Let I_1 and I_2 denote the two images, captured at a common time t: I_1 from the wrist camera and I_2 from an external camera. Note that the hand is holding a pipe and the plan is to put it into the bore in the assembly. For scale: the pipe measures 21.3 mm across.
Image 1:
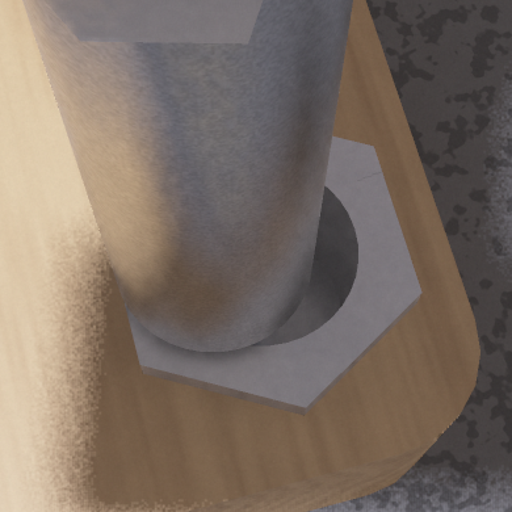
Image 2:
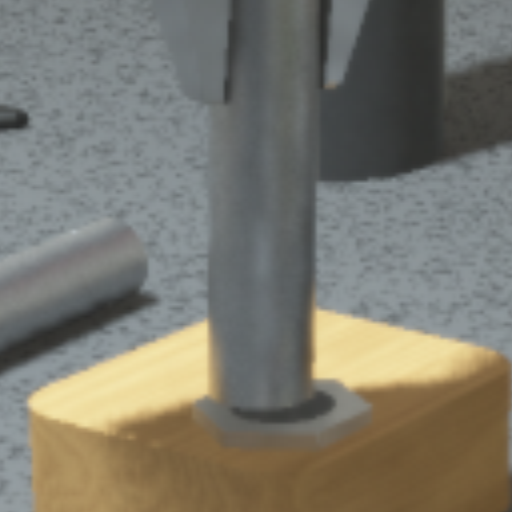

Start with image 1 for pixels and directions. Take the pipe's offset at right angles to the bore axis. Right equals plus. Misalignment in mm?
-5.1 mm
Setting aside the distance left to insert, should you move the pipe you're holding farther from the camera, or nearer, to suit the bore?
Farther
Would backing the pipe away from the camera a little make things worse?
No
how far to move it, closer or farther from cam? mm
farther, 1.2 mm
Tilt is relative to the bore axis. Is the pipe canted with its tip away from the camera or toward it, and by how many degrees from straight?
Tip toward the camera, 2°
